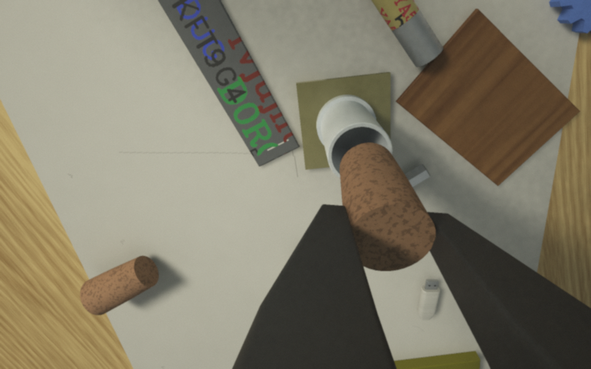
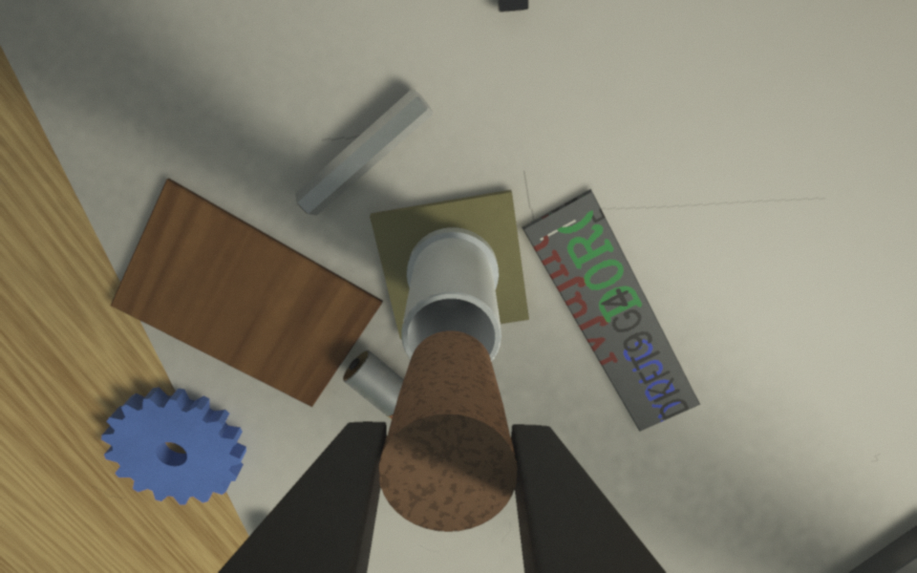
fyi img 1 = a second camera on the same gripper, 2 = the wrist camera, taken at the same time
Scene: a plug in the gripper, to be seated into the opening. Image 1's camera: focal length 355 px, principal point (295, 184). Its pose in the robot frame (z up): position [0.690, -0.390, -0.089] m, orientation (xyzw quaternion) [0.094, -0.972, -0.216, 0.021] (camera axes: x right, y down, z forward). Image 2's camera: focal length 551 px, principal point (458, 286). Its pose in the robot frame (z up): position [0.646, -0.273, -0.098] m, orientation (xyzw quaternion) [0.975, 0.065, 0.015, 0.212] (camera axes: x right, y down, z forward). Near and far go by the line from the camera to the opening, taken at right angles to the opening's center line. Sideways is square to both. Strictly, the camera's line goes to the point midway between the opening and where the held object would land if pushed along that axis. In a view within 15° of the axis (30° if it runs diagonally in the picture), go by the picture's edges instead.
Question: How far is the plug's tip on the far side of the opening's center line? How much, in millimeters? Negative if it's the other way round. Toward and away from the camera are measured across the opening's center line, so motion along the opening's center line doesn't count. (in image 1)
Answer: 0
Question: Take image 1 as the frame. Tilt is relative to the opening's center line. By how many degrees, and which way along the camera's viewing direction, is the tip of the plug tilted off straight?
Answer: 6° toward the camera
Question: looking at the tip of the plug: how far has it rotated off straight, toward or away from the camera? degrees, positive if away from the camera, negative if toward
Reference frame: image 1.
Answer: -6°
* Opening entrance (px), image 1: (360, 154)
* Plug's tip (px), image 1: (366, 167)
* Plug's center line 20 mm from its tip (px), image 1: (376, 197)
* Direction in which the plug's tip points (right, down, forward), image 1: [0.01, -0.53, 0.85]
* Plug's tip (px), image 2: (450, 369)
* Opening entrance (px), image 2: (451, 337)
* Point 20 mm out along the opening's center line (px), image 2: (450, 380)
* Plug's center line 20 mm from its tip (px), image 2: (449, 412)
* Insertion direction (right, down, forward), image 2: [0.00, -0.41, 0.91]
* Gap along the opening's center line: 15 mm
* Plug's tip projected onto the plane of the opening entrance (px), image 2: (451, 338)
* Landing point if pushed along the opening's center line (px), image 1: (360, 153)
